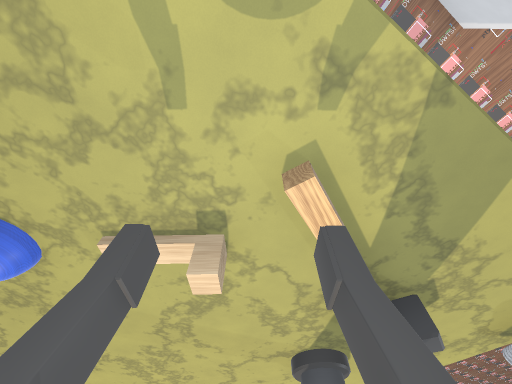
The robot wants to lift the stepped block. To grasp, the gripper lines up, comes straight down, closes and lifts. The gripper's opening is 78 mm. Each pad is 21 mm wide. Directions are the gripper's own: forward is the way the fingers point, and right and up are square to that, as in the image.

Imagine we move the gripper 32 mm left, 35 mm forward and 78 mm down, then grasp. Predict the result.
It's held firmly, and lifts cleanly.

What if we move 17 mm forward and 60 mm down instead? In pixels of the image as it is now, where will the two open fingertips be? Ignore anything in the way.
(185, 281) and (298, 282)

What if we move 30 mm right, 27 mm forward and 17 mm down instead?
(226, 226) and (352, 227)

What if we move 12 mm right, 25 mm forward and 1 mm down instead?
(192, 208) and (328, 209)

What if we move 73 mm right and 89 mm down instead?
(289, 328) and (399, 329)
